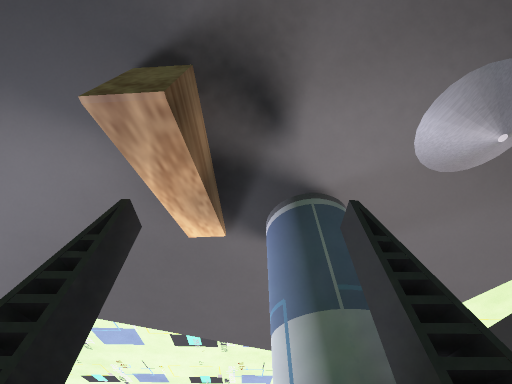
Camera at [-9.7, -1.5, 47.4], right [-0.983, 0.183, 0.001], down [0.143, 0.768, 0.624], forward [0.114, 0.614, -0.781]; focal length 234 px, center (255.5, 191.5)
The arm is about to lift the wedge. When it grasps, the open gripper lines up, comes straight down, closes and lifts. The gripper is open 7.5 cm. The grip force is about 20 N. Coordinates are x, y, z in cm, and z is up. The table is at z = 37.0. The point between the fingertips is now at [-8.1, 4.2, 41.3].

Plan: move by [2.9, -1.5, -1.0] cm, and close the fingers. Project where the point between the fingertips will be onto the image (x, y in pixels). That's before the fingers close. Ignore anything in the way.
[155, 176]

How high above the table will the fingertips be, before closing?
3.3 cm

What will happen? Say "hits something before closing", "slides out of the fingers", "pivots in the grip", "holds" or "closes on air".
closes on air

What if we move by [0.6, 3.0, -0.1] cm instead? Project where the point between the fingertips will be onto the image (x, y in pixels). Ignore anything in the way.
[242, 261]
